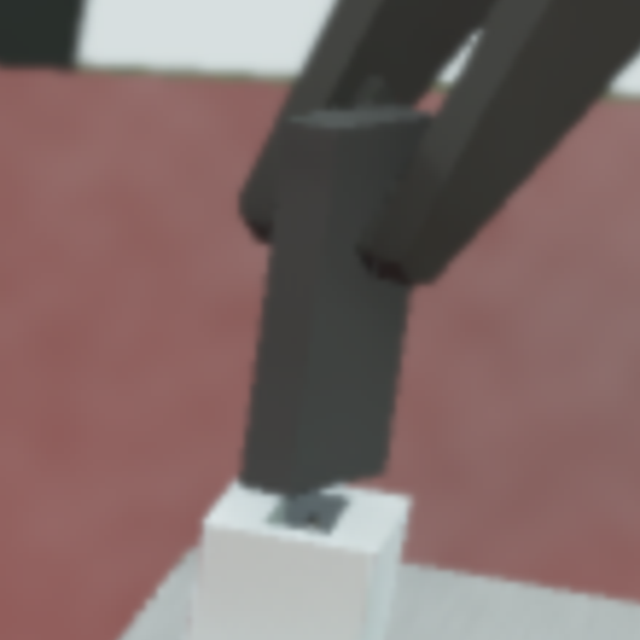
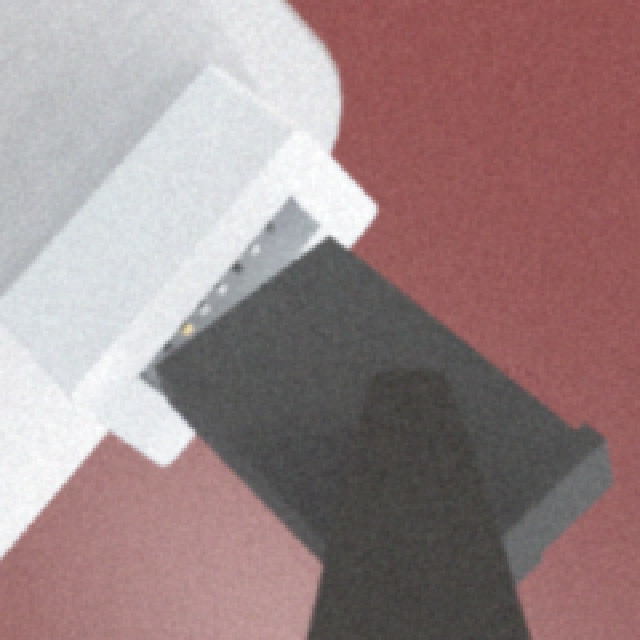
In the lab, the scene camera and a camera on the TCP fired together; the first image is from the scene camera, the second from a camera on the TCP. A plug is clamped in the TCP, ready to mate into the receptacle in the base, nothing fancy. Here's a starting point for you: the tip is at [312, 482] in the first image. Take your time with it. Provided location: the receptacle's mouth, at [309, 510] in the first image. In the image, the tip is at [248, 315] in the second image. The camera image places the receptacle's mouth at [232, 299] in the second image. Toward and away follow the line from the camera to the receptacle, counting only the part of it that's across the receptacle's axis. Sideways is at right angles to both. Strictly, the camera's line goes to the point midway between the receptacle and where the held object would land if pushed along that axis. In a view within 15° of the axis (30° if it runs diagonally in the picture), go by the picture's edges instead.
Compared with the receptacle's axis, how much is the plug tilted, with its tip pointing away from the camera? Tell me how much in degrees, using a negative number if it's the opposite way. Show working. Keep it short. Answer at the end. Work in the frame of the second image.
Tip at [248, 315]
20 mm back along its center line: [419, 470]
If it were straight, that would be at [414, 466]
The difference has a component of 6.6 px away from the camera
At about 8.36 px/mm, that's 6.6 / 8.36 = 0.8 mm
Its back end leans asin(0.8 / 20) = 2° that way, so its tip points towards the camera
Answer: -2
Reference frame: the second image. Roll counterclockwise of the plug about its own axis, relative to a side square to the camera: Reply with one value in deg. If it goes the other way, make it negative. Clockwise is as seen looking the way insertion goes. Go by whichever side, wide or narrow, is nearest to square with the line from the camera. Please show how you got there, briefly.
Across its tip, its midline runs from [159, 383] to [332, 251]
Square to the camera, that would run from [173, 403] to [321, 229]
So it's rolled about 20° clockwise
Answer: -20
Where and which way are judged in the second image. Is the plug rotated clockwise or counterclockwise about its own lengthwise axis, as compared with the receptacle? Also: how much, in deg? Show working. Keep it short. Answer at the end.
Across its tip, its midline runs from [159, 383] to [332, 251]
Matched to the receptacle, that would run from [174, 404] to [320, 229]
So it's rolled about 20° clockwise
Answer: clockwise, 20 degrees
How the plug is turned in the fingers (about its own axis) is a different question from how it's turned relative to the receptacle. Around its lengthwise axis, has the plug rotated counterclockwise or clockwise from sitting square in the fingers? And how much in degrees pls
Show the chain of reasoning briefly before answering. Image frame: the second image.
Across its tip, its midline runs from [159, 383] to [332, 251]
Square in the fingers, that would run from [155, 368] to [335, 266]
So it's rolled about 11° counterclockwise
Answer: counterclockwise, 11 degrees
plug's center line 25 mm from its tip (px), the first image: [355, 169]
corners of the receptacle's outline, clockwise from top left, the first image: [289, 486], [354, 497], [329, 535], [263, 523]
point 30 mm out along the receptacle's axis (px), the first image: [376, 135]
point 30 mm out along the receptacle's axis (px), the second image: [491, 534]
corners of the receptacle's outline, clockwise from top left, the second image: [291, 194], [322, 226], [173, 404], [136, 376]
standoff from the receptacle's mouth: 2.2 mm
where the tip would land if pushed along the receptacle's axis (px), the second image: [232, 300]
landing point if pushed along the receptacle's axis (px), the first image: [307, 510]
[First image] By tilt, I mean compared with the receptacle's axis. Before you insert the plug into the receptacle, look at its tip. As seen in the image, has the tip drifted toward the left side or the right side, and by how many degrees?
The right side, 2 degrees
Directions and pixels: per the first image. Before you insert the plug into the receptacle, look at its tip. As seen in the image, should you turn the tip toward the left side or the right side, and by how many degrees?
The left side, 2 degrees
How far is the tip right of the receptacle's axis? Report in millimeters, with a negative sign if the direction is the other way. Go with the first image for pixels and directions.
-0.1
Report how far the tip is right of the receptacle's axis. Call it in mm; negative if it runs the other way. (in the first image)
-0.1
